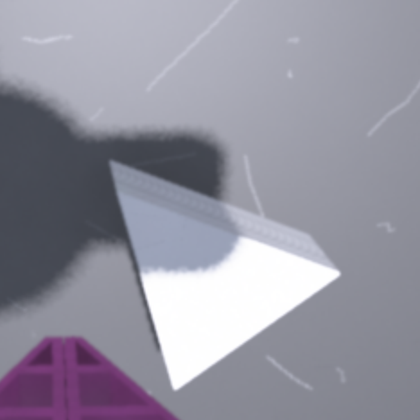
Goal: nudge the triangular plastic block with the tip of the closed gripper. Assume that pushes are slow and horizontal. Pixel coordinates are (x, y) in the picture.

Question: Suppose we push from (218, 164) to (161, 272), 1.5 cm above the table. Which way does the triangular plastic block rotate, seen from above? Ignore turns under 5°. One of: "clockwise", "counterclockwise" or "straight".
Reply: counterclockwise
